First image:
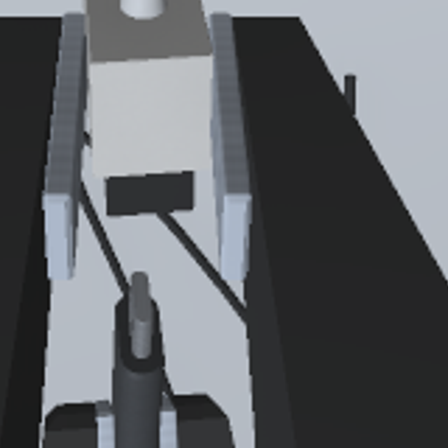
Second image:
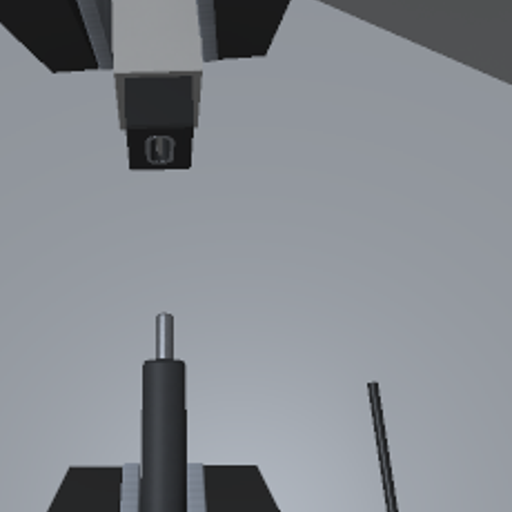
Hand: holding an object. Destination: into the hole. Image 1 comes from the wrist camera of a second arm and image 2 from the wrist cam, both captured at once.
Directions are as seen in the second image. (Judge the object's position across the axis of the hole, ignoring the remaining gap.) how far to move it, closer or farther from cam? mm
closer, 2.2 mm
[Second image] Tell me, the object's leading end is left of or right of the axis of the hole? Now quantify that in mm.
left, 0.2 mm
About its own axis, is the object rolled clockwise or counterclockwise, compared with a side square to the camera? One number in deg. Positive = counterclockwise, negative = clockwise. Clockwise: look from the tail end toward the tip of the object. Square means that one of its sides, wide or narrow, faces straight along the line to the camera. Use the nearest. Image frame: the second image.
0
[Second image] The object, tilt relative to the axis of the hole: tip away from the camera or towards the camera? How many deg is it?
0 degrees
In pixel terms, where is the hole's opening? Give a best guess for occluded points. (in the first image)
(144, 164)
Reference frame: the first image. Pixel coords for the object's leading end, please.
(141, 296)
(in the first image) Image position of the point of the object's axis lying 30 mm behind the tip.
(133, 438)
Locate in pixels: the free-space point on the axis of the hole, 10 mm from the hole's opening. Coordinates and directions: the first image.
(144, 223)
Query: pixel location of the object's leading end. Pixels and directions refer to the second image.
(164, 319)
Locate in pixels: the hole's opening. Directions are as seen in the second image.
(160, 150)
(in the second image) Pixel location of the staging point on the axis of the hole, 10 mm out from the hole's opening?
(162, 211)
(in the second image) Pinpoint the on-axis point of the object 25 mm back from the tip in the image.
(163, 494)
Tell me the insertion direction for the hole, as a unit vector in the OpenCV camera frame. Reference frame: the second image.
[-0.03, -0.96, 0.27]
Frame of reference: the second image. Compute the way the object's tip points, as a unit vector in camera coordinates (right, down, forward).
[0.00, -0.96, 0.27]
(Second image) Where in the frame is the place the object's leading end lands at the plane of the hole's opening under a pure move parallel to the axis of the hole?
(159, 156)
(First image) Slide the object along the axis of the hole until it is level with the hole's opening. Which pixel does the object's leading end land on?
(140, 150)
